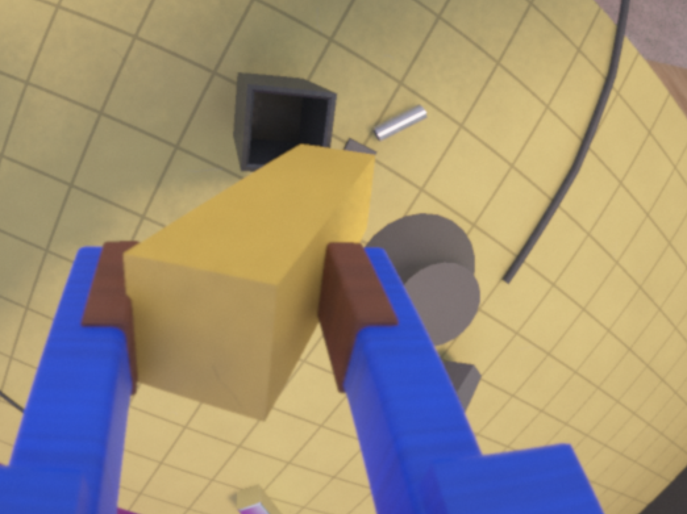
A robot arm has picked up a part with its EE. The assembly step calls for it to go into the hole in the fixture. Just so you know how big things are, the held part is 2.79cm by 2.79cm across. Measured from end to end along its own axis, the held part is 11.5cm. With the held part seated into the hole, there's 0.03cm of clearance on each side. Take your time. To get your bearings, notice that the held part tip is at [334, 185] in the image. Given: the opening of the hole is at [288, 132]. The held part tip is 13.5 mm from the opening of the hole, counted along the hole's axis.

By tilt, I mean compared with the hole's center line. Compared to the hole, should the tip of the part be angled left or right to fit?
Left.

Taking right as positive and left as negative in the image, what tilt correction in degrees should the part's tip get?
-25°

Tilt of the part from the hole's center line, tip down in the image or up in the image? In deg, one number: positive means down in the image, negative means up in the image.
1

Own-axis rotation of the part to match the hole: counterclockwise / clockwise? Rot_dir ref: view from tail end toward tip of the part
Clockwise

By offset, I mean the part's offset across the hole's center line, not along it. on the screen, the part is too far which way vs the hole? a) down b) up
a

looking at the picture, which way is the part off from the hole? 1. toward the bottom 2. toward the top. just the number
1
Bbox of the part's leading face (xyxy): [296, 144, 375, 227]
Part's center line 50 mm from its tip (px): [298, 226]
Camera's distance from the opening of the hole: 19.6 cm
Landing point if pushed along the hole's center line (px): [326, 176]
